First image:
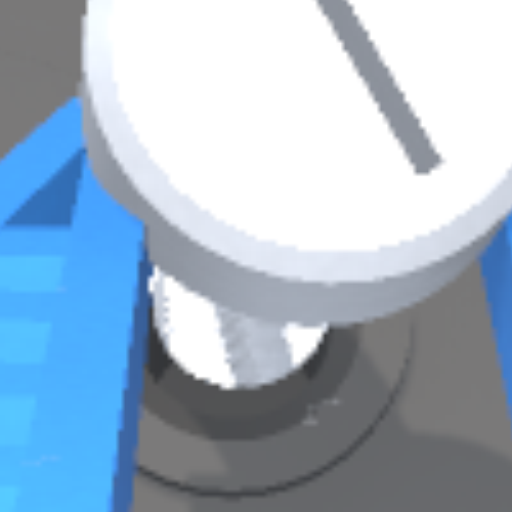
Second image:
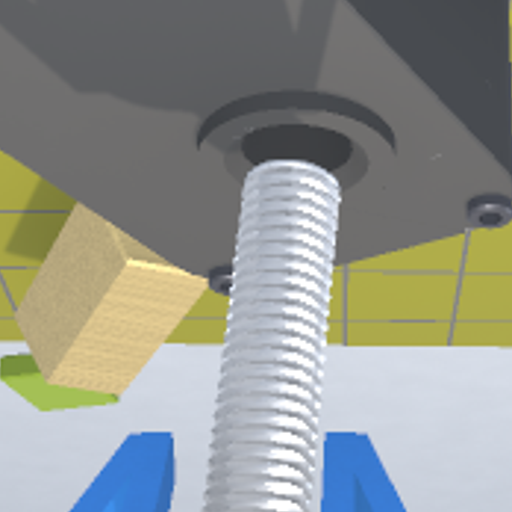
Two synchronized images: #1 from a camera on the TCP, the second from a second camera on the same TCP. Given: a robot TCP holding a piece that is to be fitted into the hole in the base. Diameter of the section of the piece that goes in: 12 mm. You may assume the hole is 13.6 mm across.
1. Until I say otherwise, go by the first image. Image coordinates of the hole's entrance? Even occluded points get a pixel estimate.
(233, 312)
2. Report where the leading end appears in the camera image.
(239, 302)
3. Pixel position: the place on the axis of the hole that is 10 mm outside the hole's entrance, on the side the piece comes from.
(233, 272)
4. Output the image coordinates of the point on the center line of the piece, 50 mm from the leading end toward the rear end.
(313, 86)
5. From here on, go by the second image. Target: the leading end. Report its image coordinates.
(292, 184)
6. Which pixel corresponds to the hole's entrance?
(296, 163)
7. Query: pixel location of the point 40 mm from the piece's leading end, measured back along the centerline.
(257, 495)
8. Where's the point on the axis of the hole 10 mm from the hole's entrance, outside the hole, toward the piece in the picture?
(295, 236)
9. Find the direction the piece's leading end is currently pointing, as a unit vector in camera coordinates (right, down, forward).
[0.08, -0.90, 0.42]
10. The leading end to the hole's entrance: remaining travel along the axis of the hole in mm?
3.0 mm
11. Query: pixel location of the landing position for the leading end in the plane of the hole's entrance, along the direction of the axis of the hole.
(293, 162)
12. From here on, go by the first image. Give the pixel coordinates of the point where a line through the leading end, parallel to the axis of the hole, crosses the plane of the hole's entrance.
(239, 314)
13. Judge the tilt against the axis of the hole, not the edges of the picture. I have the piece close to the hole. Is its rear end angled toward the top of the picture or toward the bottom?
Bottom
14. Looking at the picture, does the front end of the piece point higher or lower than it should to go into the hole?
higher
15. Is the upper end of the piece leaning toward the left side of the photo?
No
